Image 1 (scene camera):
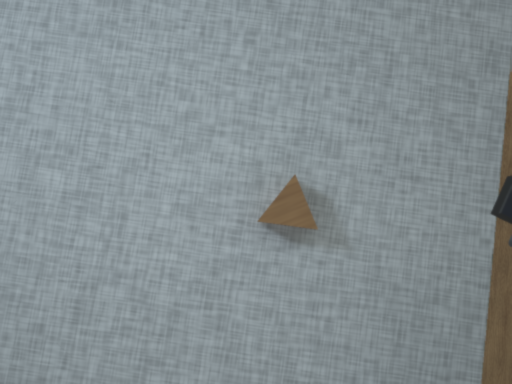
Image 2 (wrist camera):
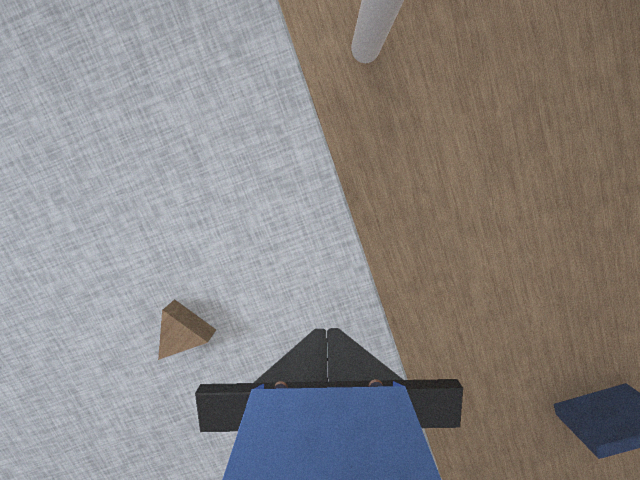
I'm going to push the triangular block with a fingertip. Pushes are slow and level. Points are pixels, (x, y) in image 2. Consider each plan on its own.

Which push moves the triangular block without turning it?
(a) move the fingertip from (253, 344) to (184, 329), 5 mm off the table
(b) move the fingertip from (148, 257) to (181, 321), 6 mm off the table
(b)

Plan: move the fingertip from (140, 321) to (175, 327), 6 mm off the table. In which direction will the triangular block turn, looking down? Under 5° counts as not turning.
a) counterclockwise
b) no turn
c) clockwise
b

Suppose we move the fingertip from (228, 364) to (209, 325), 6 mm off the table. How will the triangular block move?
It slides, and turns counterclockwise by about 35° (seen from above).

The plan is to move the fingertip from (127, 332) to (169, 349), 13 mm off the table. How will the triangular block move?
It slides, and turns counterclockwise by about 40° (seen from above).

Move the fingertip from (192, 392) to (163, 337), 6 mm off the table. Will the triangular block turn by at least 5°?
Yes

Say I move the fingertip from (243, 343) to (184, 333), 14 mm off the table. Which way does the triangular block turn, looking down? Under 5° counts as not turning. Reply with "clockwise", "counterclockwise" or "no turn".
no turn
